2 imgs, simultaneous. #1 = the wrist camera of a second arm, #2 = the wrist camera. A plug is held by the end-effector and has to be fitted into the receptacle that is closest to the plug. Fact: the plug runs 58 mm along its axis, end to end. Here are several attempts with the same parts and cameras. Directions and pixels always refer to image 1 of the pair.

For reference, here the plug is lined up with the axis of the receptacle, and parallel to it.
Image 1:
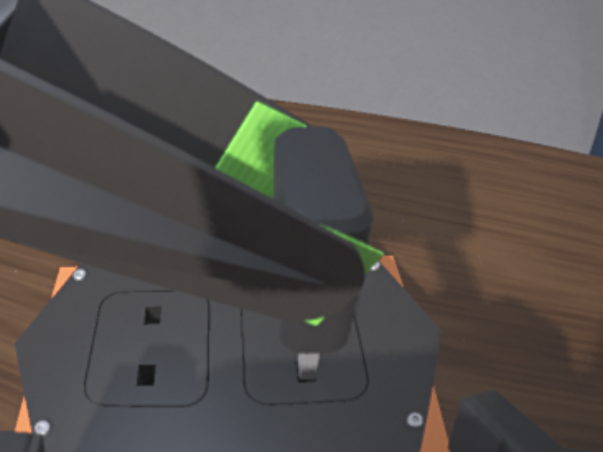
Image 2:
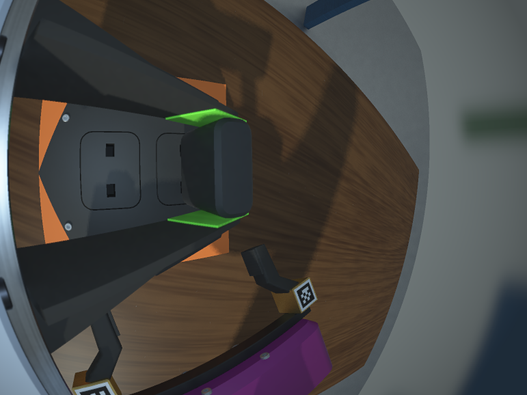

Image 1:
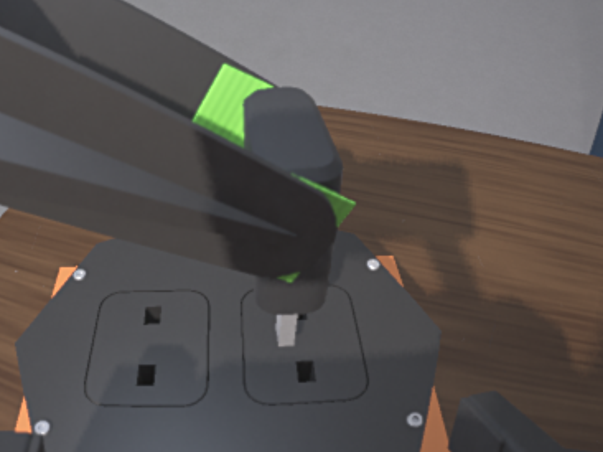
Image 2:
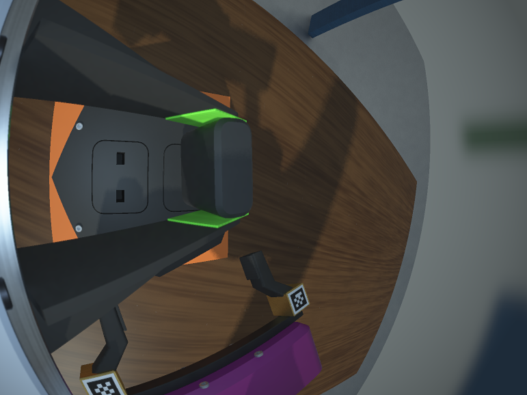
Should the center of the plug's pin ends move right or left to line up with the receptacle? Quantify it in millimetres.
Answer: right, 7.3 mm
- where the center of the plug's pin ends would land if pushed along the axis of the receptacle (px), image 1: [278, 325]
